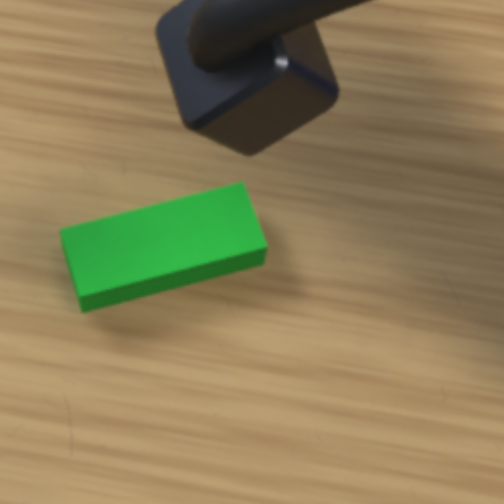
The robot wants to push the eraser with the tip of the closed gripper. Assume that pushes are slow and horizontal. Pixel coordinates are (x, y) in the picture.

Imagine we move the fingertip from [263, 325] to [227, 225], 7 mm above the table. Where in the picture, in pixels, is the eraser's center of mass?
[162, 247]

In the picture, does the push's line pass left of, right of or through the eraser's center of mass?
Right of it

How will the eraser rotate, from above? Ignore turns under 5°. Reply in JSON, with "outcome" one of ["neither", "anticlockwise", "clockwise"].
{"outcome": "anticlockwise"}
